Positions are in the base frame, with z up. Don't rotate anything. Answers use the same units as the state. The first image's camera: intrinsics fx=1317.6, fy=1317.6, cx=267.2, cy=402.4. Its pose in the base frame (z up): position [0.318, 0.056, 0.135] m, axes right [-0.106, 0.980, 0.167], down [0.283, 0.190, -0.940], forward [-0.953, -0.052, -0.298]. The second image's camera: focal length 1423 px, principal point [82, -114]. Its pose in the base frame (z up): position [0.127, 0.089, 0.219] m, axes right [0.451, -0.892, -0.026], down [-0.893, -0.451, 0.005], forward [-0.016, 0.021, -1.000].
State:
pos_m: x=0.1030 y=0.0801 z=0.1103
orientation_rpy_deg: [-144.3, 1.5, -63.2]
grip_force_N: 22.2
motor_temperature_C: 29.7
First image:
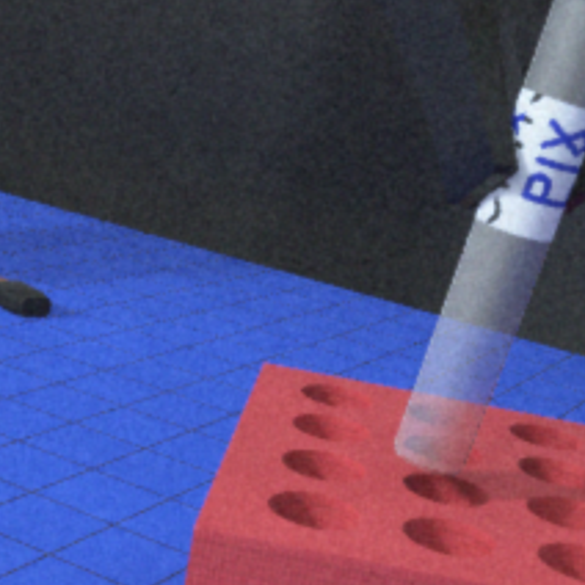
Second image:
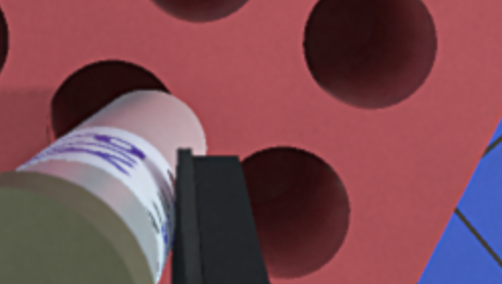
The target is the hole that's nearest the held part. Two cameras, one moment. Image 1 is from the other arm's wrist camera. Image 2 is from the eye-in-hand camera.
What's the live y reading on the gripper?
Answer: 0.0801 m
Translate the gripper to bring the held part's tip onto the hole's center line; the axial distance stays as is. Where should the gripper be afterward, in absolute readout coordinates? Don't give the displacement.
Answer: x=0.1025 y=0.0844 z=0.1103
